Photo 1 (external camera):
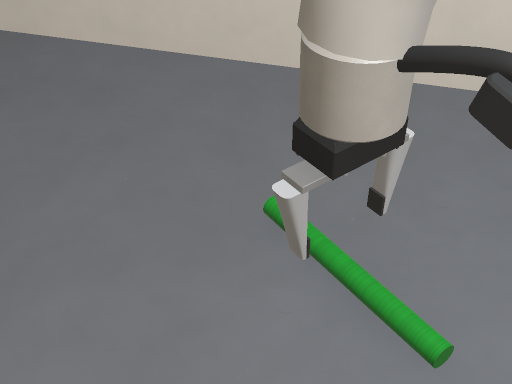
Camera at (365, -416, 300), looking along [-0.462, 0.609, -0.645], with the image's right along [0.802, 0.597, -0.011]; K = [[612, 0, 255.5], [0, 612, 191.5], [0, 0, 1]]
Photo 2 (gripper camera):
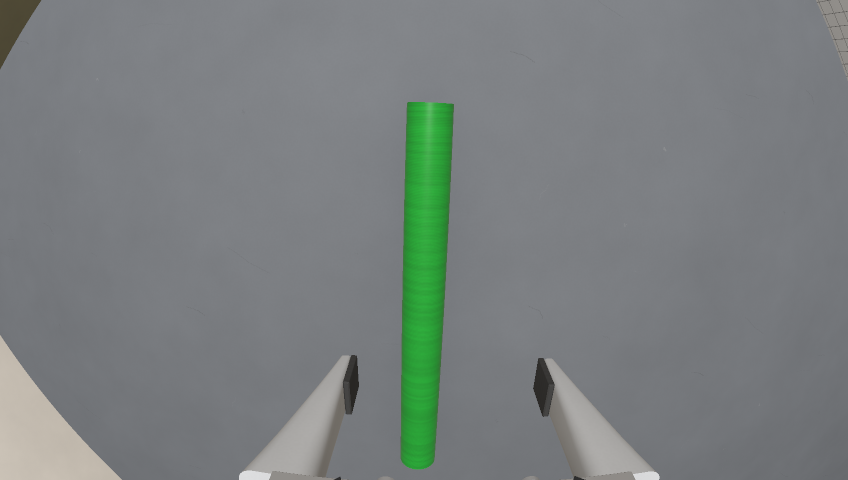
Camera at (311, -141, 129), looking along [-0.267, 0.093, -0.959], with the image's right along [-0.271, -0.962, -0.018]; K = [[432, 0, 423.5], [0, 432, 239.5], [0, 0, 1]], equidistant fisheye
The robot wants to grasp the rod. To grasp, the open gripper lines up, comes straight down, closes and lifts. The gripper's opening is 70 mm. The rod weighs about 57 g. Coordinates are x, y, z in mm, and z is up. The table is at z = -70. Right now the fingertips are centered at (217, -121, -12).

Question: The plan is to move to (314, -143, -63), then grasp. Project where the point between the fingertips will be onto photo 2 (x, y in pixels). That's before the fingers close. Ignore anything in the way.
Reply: (434, 108)

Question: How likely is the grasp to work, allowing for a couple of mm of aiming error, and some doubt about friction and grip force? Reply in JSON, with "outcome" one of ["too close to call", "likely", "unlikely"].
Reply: {"outcome": "likely"}

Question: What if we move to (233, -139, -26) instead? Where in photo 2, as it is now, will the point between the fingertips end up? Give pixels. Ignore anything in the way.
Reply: (480, 312)

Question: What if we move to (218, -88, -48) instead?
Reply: (376, 344)

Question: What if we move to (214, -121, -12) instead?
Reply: (449, 380)

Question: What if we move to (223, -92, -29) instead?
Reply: (377, 355)
